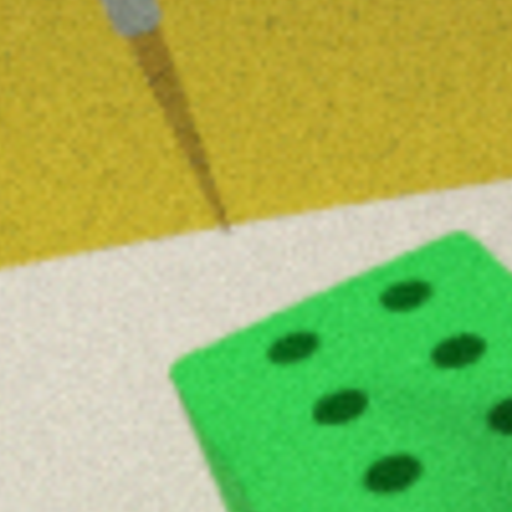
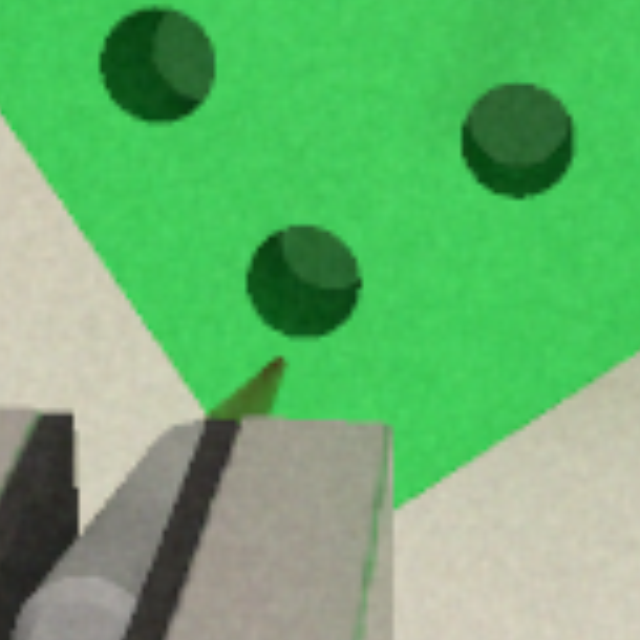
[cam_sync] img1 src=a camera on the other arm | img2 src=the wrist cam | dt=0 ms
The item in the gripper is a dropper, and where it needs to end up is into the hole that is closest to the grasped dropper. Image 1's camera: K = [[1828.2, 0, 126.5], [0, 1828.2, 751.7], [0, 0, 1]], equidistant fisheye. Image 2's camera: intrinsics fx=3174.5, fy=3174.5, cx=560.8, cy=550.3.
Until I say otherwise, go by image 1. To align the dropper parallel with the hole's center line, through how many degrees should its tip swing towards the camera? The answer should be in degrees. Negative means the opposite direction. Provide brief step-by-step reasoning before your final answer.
If it were straight, the dropper would be seen about 61° from end-on
It's seen about 66° from end-on
Its tail end leans 66 - 61 = 5° farther from the camera, so its tip points closer to the camera
Final answer: -5
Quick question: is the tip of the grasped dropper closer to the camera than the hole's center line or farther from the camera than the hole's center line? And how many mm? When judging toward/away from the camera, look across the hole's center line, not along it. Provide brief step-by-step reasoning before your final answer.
Tip at [229, 235], hole at [293, 347]
Gap along the axis ≈ 22.6 mm
Pushed straight in, it lands at [273, 349]
Its miss has a component of 5.4 px farther from the camera
Scale that way ≈ 3.31 px/mm
Offset = 5.4 / 3.31 = 1.6 mm
Final answer: farther, 1.6 mm
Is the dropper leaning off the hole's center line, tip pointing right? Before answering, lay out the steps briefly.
Tip at [229, 235]
30 mm back along its center line: [158, 67]
If it were straight, that would be at [165, 70]
The difference has a component of 5.9 px left
At about 6.78 px/mm, that's 5.9 / 6.78 = 0.9 mm
Its tail end leans asin(0.9 / 30) = 2° that way, so its tip points right
Final answer: yes
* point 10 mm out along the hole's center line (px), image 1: [275, 298]
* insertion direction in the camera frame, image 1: [0.34, 0.66, 0.67]
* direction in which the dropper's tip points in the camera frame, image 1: [0.38, 0.69, 0.61]
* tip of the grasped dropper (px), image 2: [279, 363]
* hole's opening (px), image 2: [303, 282]
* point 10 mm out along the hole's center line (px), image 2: [294, 296]
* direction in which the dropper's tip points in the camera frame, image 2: [0.04, -0.24, 0.97]
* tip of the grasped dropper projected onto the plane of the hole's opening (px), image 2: [301, 326]
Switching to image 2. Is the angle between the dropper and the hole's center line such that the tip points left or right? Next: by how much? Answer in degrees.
right, 3°
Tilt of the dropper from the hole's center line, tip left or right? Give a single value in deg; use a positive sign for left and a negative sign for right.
-3
